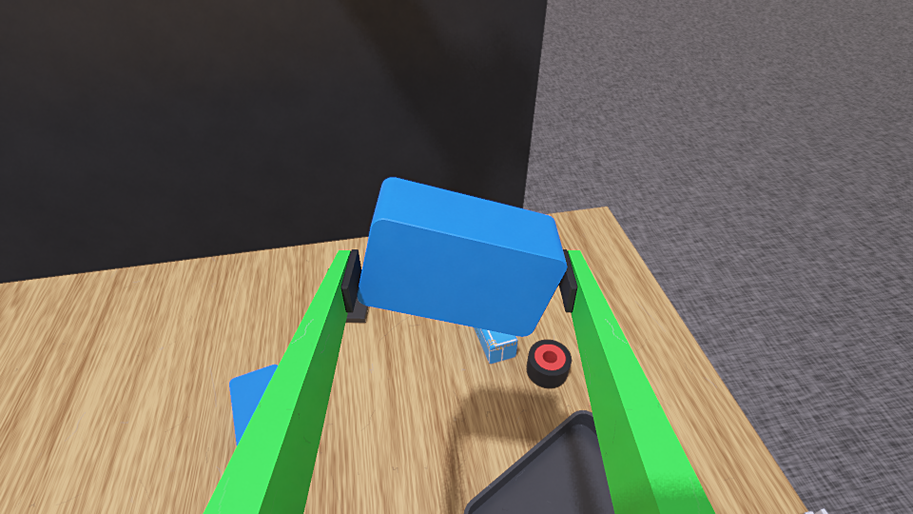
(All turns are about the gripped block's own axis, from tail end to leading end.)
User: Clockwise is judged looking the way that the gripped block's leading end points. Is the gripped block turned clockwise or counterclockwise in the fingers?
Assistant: Clockwise
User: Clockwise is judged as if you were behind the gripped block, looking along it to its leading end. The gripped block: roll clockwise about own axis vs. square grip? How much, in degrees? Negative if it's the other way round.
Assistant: 16
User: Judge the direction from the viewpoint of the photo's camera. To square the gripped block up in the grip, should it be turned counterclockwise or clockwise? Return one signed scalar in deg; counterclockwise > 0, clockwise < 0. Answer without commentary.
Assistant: 16
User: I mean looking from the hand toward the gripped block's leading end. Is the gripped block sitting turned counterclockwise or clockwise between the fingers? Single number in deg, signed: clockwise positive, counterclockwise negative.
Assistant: 16
